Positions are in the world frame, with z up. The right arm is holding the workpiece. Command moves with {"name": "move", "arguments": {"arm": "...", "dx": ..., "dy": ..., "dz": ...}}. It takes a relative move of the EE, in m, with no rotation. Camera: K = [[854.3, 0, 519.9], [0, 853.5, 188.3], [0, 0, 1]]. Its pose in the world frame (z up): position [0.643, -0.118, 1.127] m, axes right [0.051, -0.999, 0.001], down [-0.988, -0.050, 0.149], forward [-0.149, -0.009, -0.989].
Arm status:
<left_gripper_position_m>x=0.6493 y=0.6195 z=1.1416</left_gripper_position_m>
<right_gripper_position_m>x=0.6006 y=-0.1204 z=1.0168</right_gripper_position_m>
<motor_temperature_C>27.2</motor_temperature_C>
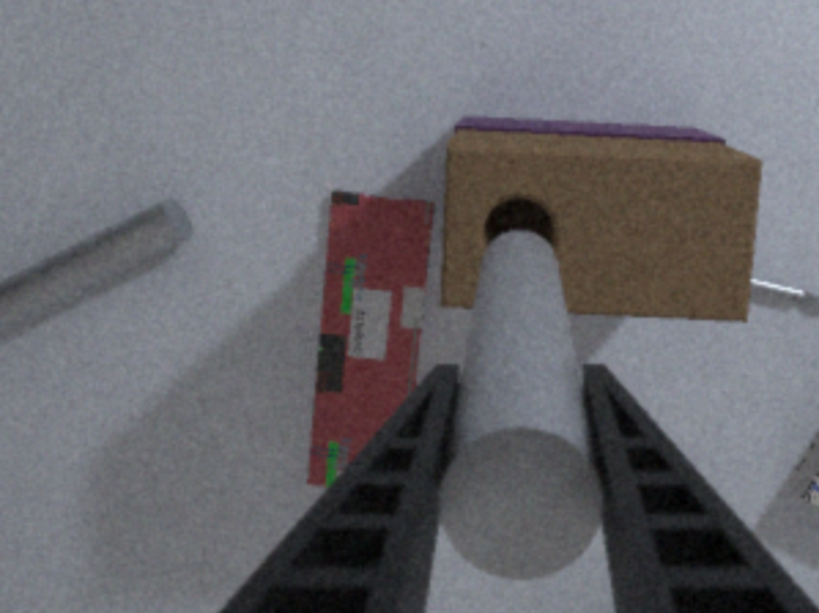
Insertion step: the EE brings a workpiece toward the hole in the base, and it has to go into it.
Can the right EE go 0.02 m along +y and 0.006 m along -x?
{"name": "move", "arguments": {"arm": "right", "dx": -0.0060, "dy": 0.0200, "dz": 0.0000}}

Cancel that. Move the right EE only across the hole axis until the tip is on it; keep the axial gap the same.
{"name": "move", "arguments": {"arm": "right", "dx": 0.0000, "dy": 0.0002, "dz": 0.0000}}
